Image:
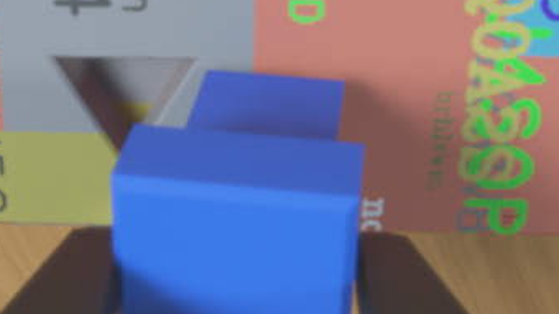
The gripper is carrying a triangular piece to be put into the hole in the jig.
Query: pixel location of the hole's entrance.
(125,96)

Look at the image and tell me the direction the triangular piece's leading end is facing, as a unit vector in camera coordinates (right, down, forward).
[0.15, -0.41, 0.90]

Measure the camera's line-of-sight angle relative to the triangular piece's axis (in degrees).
30°

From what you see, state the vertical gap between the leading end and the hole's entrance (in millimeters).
2.6 mm

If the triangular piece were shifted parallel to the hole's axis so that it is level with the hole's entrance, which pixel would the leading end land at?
(273,99)

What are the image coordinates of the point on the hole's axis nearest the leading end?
(122,106)

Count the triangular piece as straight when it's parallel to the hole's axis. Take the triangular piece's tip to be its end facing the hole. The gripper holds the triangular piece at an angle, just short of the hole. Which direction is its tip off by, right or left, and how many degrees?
Right, 7 degrees

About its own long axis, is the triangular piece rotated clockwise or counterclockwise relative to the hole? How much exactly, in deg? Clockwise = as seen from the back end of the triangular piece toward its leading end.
0°

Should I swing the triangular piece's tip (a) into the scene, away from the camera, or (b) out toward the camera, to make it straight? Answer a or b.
a

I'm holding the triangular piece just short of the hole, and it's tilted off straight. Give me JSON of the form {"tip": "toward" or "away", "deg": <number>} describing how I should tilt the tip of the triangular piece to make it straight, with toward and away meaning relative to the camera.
{"tip": "away", "deg": 2}
